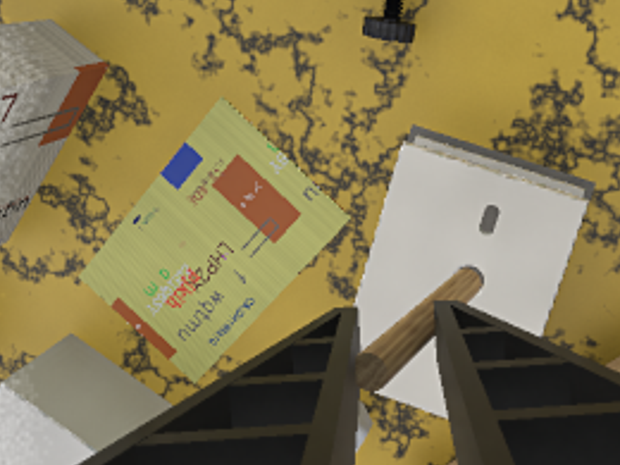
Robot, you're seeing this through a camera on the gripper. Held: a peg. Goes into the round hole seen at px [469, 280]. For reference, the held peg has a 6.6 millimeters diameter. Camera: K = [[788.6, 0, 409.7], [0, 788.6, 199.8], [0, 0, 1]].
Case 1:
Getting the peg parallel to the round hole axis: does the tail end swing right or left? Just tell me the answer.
right
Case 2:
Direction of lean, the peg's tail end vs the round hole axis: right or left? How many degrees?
left, 10°
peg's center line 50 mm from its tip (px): [384, 357]
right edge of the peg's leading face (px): [481, 283]
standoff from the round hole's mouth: 28.0 mm
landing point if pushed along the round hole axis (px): [478, 255]
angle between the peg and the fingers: 22°
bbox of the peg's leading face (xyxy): [453, 268, 481, 296]
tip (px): [467, 282]
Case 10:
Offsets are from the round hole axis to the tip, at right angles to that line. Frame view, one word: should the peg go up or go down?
down
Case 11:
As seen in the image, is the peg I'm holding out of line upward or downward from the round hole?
upward
